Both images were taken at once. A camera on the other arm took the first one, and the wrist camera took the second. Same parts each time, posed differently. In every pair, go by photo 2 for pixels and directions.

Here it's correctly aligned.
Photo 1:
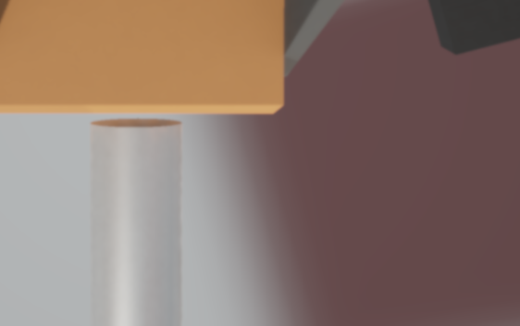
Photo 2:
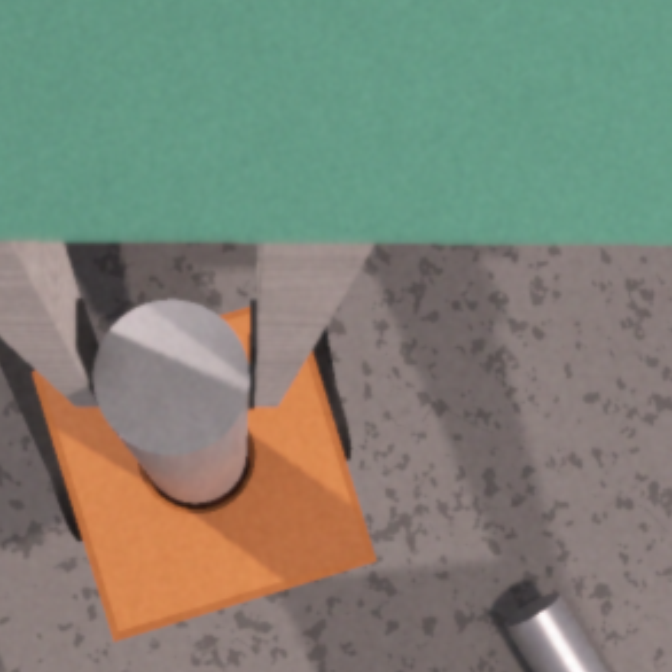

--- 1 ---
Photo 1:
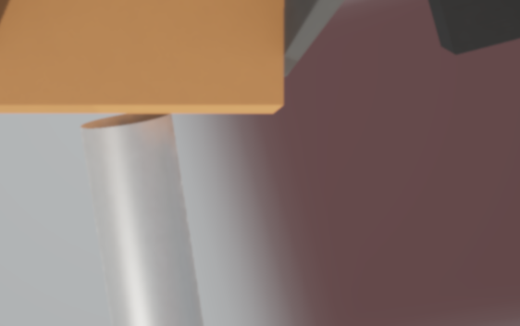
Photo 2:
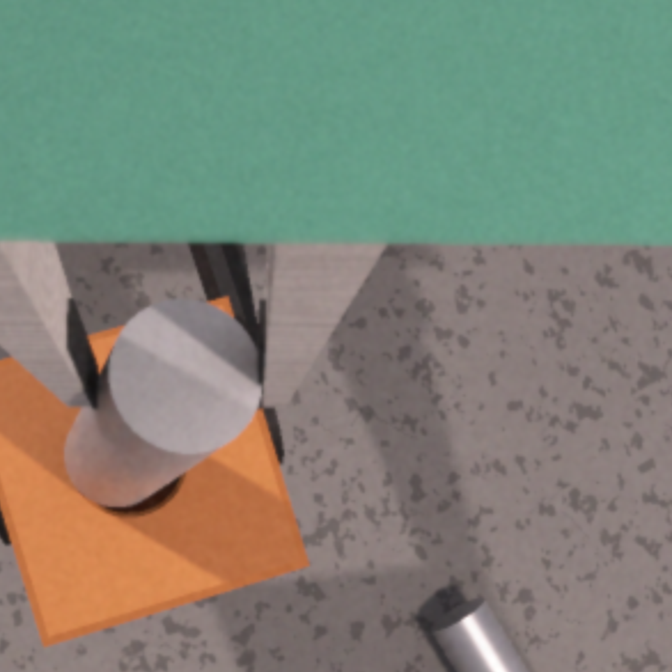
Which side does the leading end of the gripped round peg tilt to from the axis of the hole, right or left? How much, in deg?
left, 9°

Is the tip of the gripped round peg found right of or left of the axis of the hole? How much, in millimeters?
left, 2.2 mm

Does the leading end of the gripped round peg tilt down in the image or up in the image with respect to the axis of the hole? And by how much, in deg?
down, 1°

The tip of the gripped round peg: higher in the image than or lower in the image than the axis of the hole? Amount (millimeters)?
lower, 0.1 mm
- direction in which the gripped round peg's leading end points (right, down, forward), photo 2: [-0.25, 0.03, 0.97]

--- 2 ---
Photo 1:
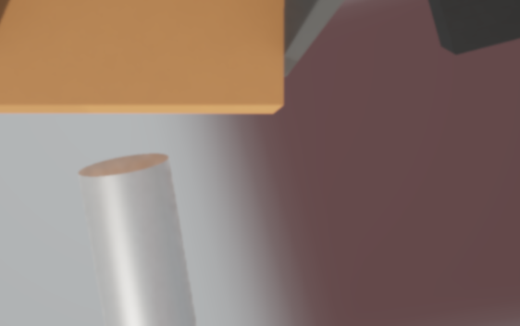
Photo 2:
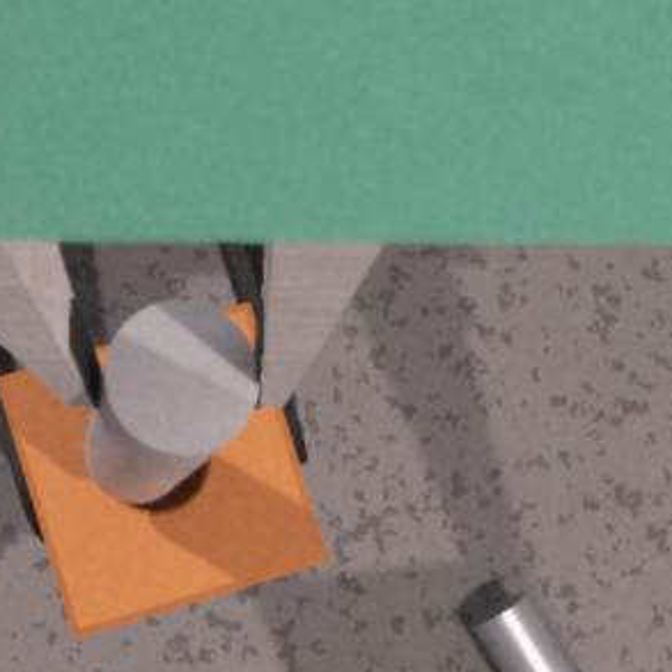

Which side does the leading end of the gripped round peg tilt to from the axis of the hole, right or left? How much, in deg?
left, 10°

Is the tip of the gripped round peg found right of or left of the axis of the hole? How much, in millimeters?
left, 2.6 mm

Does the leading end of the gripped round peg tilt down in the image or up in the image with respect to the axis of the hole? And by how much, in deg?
0°

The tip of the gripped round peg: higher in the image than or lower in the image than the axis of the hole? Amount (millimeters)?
lower, 0.4 mm
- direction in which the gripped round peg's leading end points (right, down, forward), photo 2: [-0.19, 0.02, 0.98]

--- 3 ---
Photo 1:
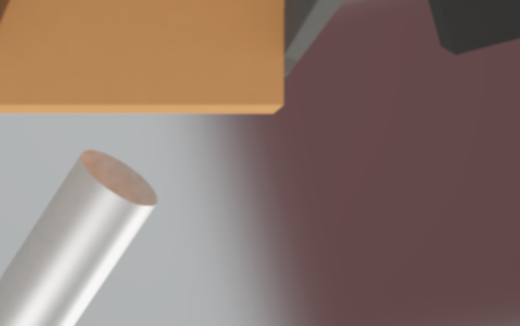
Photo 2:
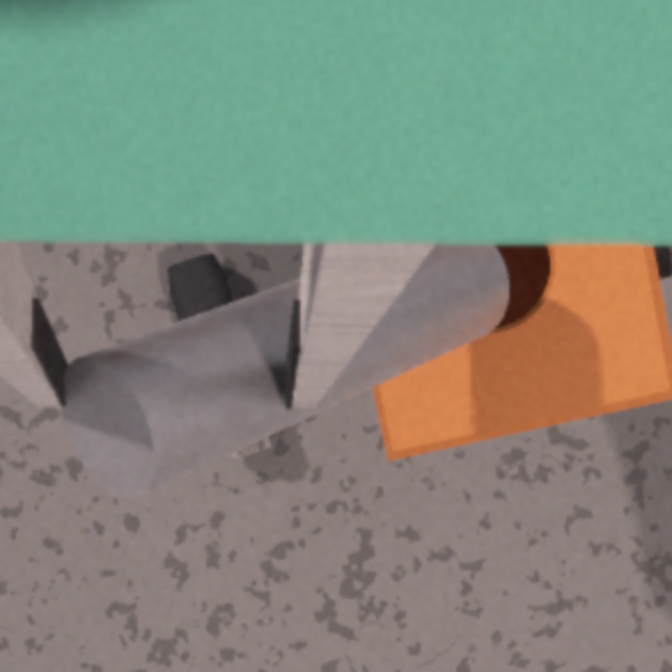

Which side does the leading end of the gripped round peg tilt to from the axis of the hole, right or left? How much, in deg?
right, 29°

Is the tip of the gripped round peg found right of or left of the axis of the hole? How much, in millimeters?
left, 2.9 mm

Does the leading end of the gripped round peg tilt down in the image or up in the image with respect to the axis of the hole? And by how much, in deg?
up, 17°

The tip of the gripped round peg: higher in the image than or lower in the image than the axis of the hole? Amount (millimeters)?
lower, 3.6 mm
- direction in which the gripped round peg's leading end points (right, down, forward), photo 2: [0.71, -0.40, 0.58]
